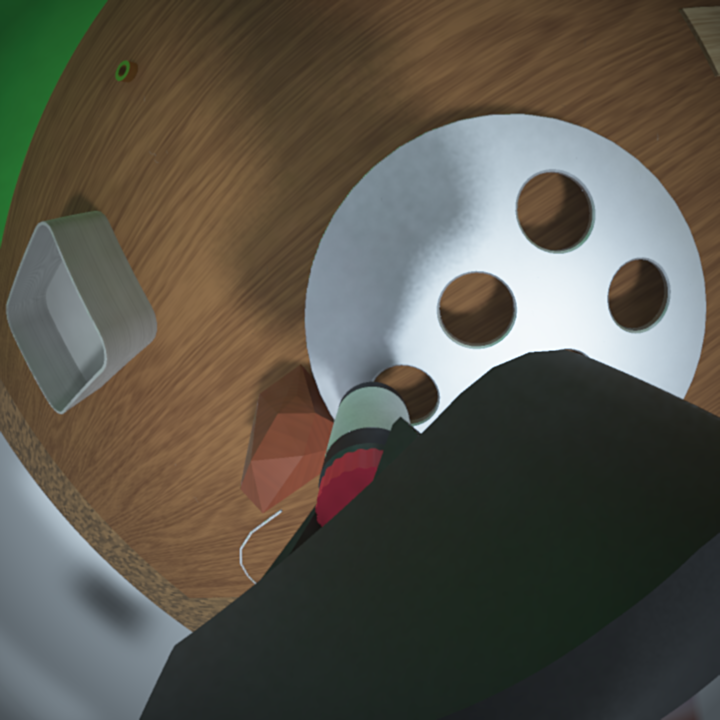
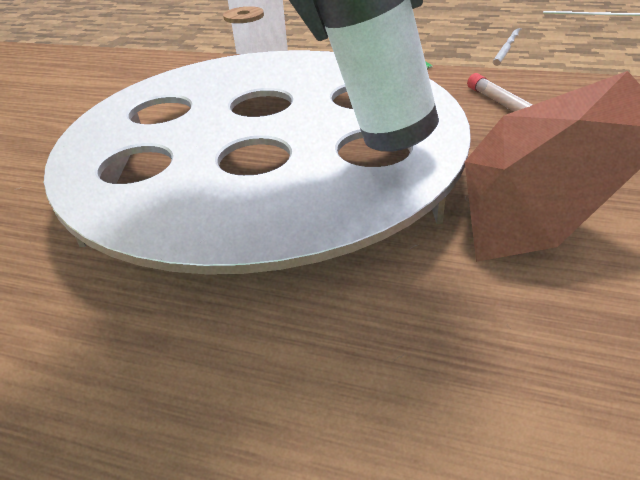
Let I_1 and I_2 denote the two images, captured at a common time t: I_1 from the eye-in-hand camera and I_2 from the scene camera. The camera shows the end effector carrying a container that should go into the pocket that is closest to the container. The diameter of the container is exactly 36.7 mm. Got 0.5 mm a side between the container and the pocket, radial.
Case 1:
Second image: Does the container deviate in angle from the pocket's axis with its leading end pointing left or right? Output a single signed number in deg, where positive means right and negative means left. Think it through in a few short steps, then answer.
Leading end at (401, 132)
50 mm back along its center line: (372, 31)
If it were straight, that would be at (406, 26)
The difference has a component of 34.5 px left
At about 2.38 px/mm, that's 34.5 / 2.38 = 14.5 mm
Its back end leans asin(14.5 / 50) = 17° that way, so its leading end points right
So: +17
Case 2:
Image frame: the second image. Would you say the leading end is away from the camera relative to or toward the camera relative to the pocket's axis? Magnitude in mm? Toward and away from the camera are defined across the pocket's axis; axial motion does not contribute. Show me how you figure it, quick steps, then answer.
The second image: leading end at (401, 132), pocket at (373, 146)
The first image: leading end at (372, 413), pocket at (403, 397)
Let g be the gap along the axis, d the offset away from the second image's camera, and s the offset to the right in the second image
s ≈ 13.7 mm
In the second image it looks 6.3 mm out along the axis: 0.87 g + 0.5 d - 0.01 s = 6.3
In the first image it looks -13.9 mm across the axis (right is positive): 0.86 d - 0.51 s = -13.9
Solving: g = 12.0 mm, d = -8.0 mm
So: Toward, 8.0 mm
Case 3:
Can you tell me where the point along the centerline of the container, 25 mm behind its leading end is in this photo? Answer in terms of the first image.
(372, 432)
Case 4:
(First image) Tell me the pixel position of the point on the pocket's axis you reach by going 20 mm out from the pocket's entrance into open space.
(398, 417)
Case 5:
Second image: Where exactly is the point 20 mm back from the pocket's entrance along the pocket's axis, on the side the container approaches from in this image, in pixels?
(374, 110)
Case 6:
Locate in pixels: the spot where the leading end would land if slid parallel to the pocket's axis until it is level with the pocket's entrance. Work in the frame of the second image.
(400, 154)
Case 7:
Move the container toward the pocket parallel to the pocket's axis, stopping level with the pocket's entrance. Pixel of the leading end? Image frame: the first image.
(376, 401)
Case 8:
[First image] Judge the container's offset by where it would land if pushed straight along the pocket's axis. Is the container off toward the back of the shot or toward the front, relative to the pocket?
Toward the back
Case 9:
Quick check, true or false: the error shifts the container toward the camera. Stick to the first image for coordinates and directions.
False
